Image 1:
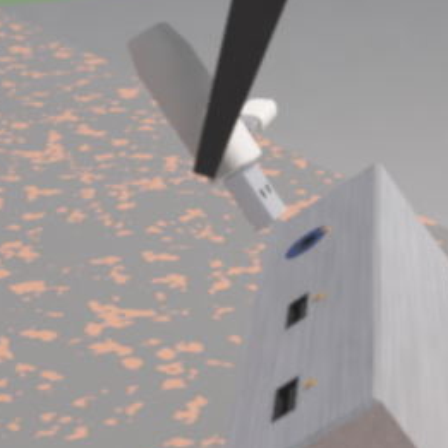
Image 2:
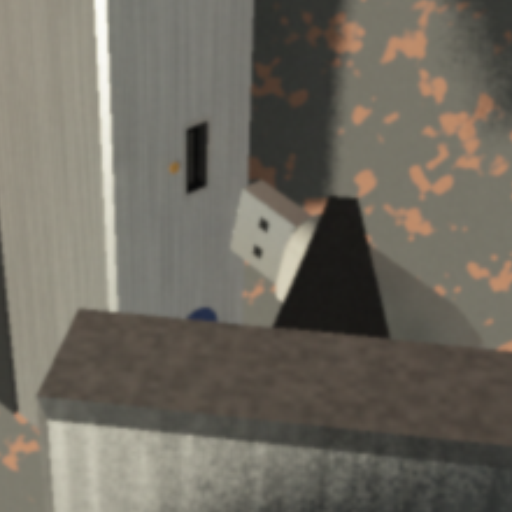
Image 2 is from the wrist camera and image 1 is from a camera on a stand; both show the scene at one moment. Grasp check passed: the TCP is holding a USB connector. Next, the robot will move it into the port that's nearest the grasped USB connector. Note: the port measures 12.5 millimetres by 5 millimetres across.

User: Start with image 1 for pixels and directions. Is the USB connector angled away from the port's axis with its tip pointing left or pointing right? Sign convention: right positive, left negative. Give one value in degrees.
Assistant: -3

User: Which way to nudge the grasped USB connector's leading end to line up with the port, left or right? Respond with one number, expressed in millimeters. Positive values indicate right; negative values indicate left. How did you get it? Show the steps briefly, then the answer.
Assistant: Tip at (272, 221), port at (297, 310)
Gap along the axis ≈ 18.0 mm
Pushed straight in, it lands at (325, 291)
Its miss has a component of 34.1 px right
Scale that way ≈ 5.06 px/mm
Offset = 34.1 / 5.06 = 6.7 mm
Answer: -6.7

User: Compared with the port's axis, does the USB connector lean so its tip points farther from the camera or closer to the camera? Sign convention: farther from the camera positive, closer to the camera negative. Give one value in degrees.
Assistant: -10
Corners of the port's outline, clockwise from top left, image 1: (288, 304), (308, 291), (305, 317), (284, 330)
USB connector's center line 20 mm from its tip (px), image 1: (214, 134)
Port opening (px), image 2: (196, 158)
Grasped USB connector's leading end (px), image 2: (245, 214)
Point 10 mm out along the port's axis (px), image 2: (238, 178)
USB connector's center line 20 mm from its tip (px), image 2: (339, 284)
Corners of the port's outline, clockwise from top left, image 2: (186, 128), (208, 120), (207, 185), (186, 195)
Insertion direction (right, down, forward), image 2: [-0.74, -0.36, 0.57]
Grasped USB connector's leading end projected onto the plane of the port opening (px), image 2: (167, 175)

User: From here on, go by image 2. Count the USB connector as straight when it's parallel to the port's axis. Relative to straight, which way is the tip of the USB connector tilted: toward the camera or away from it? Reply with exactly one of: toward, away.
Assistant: toward

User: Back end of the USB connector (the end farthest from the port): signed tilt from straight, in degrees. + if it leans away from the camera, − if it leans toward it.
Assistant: 6°

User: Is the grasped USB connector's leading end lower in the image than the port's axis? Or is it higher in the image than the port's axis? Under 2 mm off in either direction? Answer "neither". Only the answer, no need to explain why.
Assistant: Lower

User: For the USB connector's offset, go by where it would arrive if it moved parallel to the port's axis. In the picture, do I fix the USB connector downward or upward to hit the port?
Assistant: Fix it upward in the picture.
